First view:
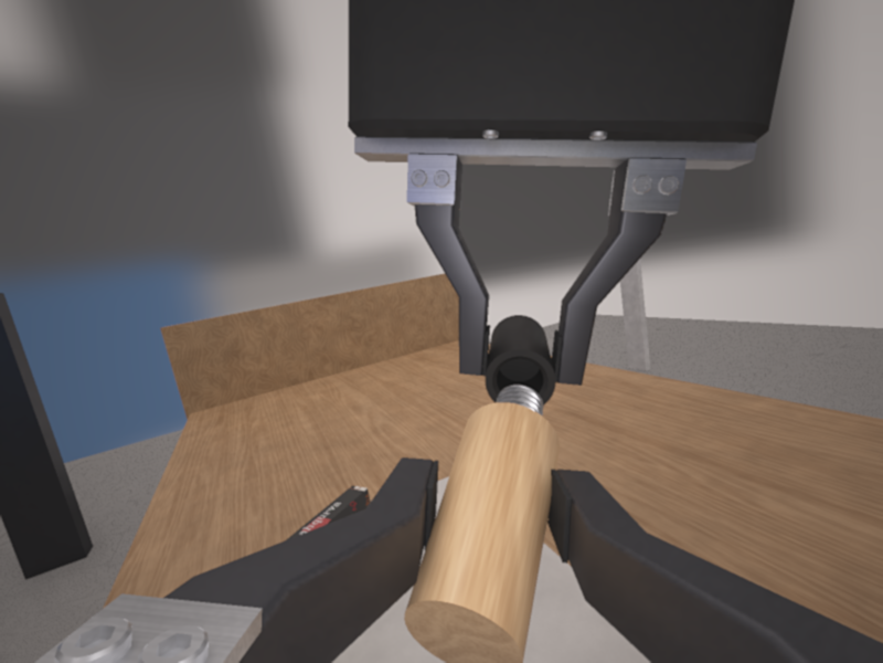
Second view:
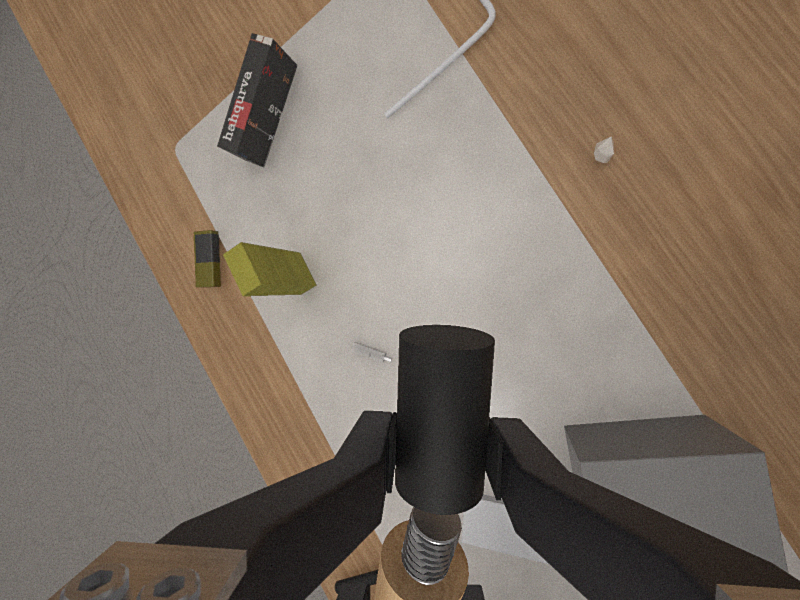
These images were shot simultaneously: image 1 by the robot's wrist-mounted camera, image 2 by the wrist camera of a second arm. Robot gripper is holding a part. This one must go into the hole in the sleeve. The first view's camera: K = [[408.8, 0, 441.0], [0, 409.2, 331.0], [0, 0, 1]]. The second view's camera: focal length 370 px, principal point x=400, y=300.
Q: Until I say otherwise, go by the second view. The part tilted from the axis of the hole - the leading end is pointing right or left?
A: right
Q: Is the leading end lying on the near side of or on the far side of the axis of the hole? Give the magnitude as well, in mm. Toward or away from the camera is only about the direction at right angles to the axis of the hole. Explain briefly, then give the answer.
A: The second view: leading end at x=436, y=517, hole at x=438, y=482
The first view: leading end at x=520, y=403, hole at x=519, y=382
Let g be the gap along the axis, d the offset away from the second view's camera, and s the offset to the right in the second view
s ≈ -0.1 mm
In the second view it looks 9.7 mm out along the axis: 0.81 g - 0.58 d = 9.7
In the first view it looks 7.1 mm out along the axis: 0.43 g + 0.9 d + 0.04 s = 7.1
Solving: g = 13.1 mm, d = 1.6 mm
Answer: 1.6 mm to the far side
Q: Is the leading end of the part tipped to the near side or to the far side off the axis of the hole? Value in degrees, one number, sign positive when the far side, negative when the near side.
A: -10
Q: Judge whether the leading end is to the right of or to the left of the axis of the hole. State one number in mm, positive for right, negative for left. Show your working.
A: Leading end at x=436, y=517, hole at x=438, y=482
Gap along the axis ≈ 13.1 mm
Pushed straight in, it lands at x=438, y=478
Its miss has a component of 0.4 px left
Scale that way ≈ 3.43 px/mm
Offset = 0.4 / 3.43 = 0.1 mm
Answer: -0.1
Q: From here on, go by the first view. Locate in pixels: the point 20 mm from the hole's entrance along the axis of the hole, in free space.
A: x=520, y=408
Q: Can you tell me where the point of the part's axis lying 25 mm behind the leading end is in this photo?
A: x=506, y=455
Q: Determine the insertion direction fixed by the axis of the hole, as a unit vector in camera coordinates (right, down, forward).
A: [0.16, -0.32, 0.93]
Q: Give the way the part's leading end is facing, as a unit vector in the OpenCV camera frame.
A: [0.31, -0.47, 0.83]
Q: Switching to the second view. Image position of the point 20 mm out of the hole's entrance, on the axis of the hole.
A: x=435, y=542
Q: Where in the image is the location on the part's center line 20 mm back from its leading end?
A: x=424, y=562
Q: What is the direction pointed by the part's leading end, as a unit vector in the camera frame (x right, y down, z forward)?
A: [0.17, -0.92, -0.35]
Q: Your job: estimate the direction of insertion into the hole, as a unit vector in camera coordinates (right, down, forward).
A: [0.03, -0.99, -0.17]
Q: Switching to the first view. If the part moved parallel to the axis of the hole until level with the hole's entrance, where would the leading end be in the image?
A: x=519, y=386
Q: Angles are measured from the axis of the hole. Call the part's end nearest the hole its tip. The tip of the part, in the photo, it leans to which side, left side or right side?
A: right
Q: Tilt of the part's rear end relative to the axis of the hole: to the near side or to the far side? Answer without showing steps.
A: far side
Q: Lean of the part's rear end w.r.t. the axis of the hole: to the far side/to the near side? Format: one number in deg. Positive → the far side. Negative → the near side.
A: 9
